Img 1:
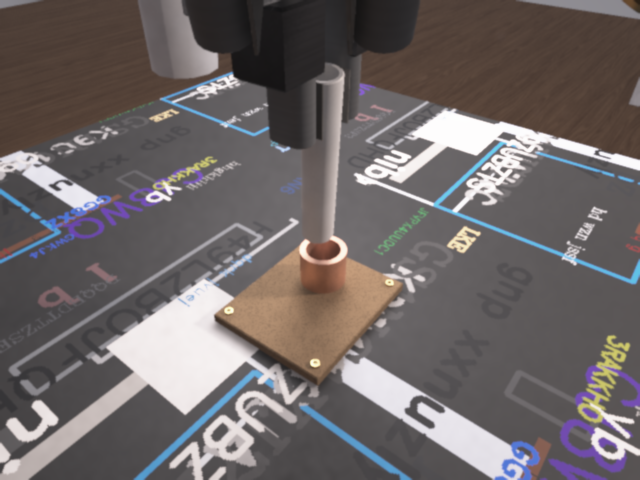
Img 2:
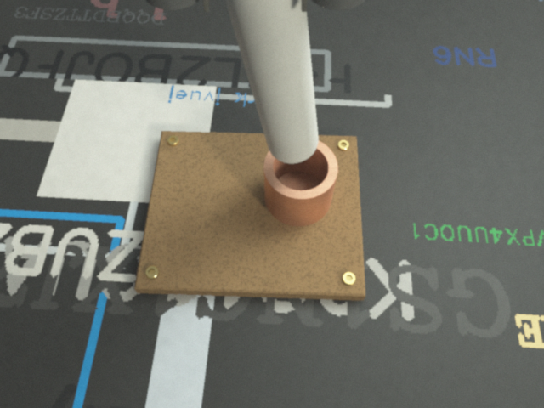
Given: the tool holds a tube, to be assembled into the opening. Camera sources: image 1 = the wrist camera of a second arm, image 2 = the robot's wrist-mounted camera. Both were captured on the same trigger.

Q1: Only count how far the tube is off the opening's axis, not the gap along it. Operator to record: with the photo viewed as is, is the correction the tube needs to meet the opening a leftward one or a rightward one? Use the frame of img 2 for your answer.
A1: Rightward
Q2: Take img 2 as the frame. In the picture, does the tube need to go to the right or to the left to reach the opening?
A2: It needs to go to the right.
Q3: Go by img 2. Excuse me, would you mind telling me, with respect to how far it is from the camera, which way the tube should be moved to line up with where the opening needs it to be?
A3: Nearer the camera
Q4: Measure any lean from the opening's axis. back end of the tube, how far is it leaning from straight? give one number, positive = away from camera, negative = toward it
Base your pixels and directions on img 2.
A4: -7°
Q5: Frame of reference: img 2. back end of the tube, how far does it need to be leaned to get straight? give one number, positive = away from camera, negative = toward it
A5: +7°
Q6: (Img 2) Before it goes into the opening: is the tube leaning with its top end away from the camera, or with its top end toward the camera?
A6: toward
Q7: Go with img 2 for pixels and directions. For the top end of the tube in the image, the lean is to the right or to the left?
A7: left
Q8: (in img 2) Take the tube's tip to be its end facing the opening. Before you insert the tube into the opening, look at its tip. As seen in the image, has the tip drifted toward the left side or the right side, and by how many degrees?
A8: The right side, 7 degrees
